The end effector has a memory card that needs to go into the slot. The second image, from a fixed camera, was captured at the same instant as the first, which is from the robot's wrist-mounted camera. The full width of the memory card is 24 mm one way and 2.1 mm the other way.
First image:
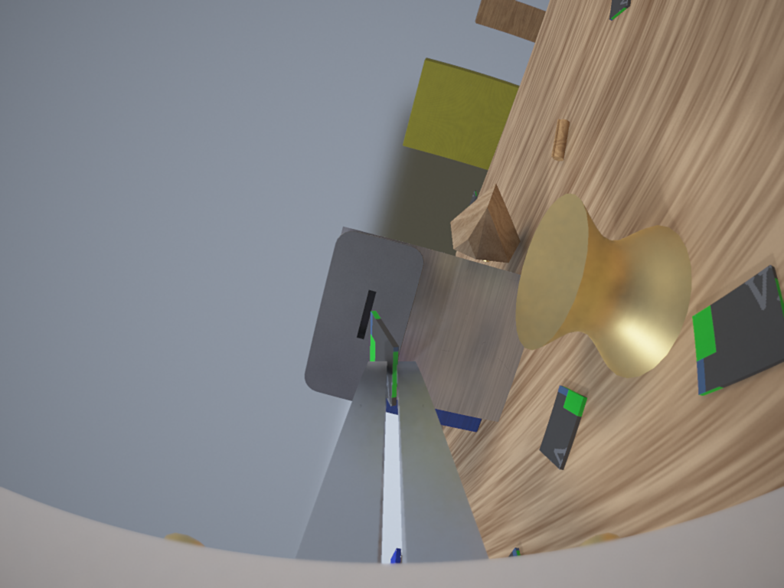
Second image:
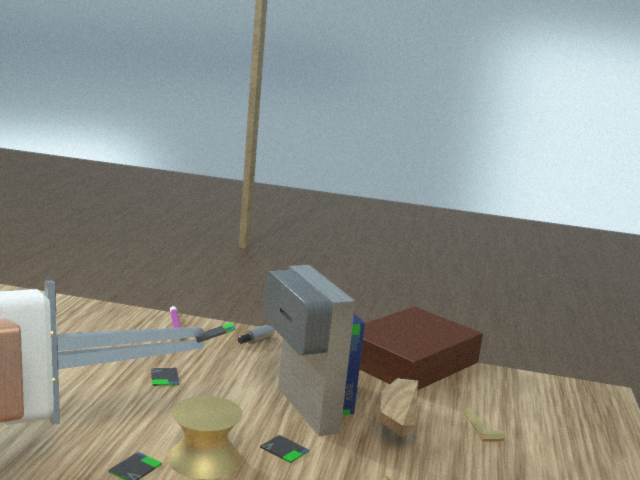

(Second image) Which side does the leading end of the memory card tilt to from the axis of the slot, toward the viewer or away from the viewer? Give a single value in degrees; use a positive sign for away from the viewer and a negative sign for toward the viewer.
-15

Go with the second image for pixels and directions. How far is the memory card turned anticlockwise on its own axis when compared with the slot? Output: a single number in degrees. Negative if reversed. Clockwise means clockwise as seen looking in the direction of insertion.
15

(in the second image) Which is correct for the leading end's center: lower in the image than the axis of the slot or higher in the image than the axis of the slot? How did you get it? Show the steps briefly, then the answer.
Leading end at [233, 326], slot at [285, 315]
Gap along the axis ≈ 45.5 mm
Pushed straight in, it lands at [285, 321]
Its miss has a component of 6.1 px toward the bottom of the picture
Scale that way ≈ 1.2 px/mm
Offset = 6.1 / 1.2 = 5.1 mm
Answer: Lower

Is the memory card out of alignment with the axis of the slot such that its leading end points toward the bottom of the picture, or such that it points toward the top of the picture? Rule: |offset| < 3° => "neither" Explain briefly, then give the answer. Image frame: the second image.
Leading end at [233, 326]
30 mm back along its center line: [198, 338]
If it were straight, that would be at [198, 329]
The difference has a component of 8.9 px toward the bottom of the picture
At about 1.26 px/mm, that's 8.9 / 1.26 = 7.1 mm
Its back end leans asin(7.1 / 30) = 14° that way, so its leading end points toward the top of the picture
Answer: Up

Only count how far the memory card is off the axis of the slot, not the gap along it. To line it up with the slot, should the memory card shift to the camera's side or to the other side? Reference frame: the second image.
the camera's side

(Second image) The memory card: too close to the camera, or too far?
Too far
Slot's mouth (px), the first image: [366, 314]
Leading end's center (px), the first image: [372, 338]
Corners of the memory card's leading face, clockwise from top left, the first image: [370, 311], [375, 310], [374, 363], [370, 363]
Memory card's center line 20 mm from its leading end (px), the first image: [385, 361]
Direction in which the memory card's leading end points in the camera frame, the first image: [-0.27, -0.33, 0.90]
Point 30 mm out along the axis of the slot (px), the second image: [252, 318]
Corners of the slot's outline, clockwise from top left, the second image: [280, 307], [292, 318], [291, 323], [279, 311]
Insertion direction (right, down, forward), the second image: [0.90, -0.04, 0.43]
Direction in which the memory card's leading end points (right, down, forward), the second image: [0.93, -0.30, 0.20]
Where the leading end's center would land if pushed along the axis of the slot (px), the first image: [376, 317]

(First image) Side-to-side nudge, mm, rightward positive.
-5.3 mm
